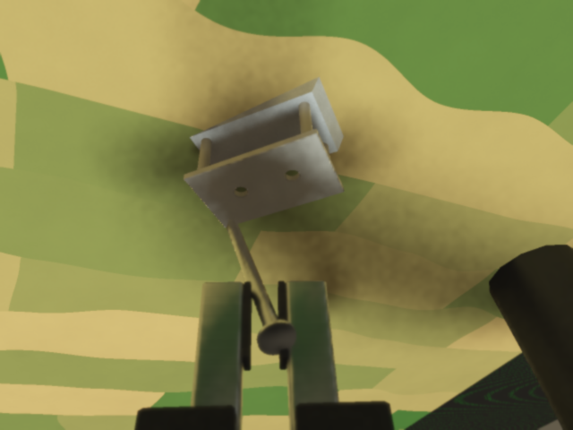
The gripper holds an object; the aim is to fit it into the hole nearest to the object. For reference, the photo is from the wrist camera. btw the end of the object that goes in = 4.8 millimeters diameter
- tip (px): [229, 220]
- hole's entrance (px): [240, 192]
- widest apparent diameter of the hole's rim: 14 px
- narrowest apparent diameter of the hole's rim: 9 px
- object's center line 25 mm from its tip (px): [240, 247]
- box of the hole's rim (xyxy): [233, 187, 247, 197]
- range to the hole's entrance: 19.6 cm
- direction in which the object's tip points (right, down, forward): [-0.27, -0.39, 0.88]
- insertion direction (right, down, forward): [-0.04, -0.76, 0.64]
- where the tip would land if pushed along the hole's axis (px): [231, 196]

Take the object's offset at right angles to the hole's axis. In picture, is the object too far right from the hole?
No

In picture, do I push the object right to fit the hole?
Yes

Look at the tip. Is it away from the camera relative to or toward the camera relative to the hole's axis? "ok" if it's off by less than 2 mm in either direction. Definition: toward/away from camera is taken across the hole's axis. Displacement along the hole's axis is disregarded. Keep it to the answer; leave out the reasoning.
away

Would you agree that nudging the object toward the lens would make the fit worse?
No

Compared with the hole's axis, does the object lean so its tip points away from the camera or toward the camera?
away

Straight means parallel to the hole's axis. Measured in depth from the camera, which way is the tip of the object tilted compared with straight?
Away from the camera

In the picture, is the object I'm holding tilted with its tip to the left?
Yes
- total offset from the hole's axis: 4.9 mm
